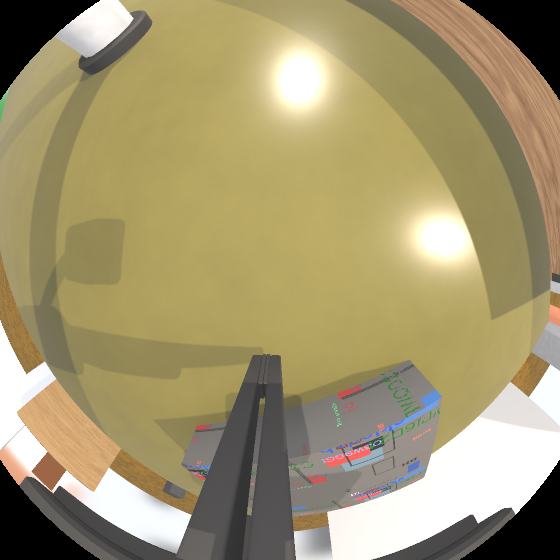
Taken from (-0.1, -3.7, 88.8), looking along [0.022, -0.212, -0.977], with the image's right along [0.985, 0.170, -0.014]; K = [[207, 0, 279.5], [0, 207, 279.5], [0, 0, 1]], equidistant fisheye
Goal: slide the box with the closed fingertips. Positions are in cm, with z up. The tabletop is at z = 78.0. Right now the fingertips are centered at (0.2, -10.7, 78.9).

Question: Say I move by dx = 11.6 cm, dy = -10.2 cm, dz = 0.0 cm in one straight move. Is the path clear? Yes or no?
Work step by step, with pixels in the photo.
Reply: Path of the gripper's tip: (267, 361) to (373, 451)
Height above the table: 0.9 cm to 0.9 cm
After 4.3 cm, a finger hits the box at (329, 449).
Answer: No
